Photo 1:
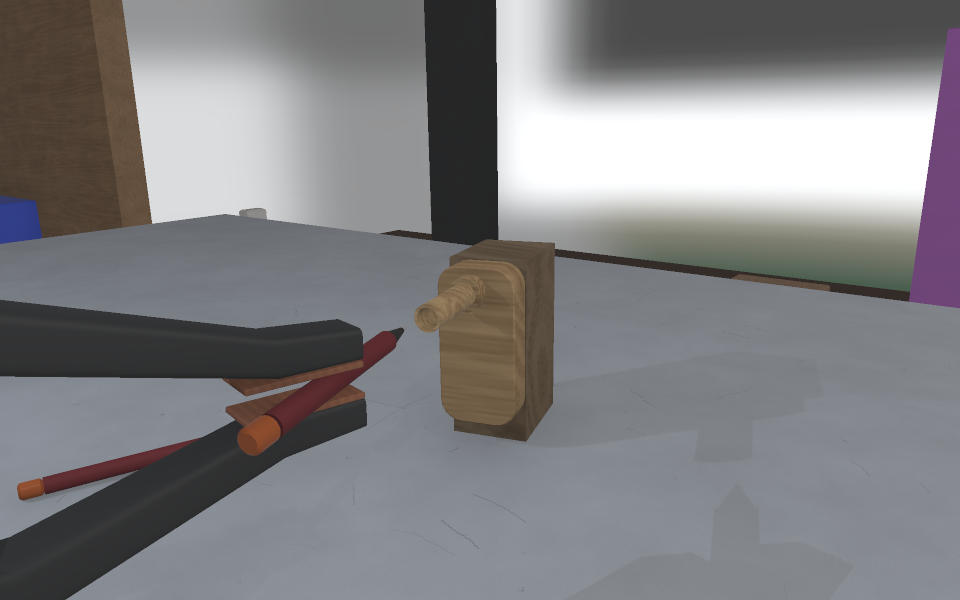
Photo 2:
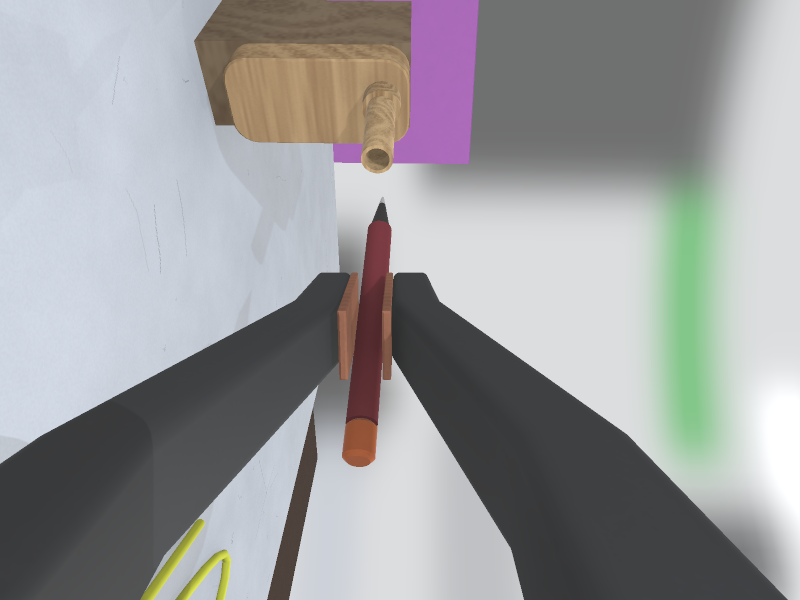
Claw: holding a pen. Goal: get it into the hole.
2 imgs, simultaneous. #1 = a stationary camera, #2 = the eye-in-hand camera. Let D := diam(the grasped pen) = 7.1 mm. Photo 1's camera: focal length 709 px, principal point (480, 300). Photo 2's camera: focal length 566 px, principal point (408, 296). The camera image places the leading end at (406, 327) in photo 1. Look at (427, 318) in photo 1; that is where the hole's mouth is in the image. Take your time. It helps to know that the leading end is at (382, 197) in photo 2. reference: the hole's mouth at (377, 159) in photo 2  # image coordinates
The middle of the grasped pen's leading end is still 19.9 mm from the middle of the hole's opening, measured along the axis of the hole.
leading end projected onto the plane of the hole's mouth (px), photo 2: (385, 163)
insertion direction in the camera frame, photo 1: [0.36, -0.24, 0.90]

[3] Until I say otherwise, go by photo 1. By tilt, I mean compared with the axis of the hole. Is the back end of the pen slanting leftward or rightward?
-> It slants rightward.
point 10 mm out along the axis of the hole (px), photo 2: (375, 176)
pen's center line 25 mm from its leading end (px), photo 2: (377, 252)

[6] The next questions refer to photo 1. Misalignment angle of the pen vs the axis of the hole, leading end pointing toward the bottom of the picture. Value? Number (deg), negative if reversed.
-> -1
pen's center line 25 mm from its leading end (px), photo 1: (373, 351)

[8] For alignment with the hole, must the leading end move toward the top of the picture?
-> no
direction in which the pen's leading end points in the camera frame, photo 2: [0.03, -0.74, 0.67]
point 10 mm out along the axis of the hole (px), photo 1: (415, 326)
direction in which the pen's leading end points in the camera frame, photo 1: [0.31, -0.27, 0.91]
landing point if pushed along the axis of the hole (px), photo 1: (430, 311)
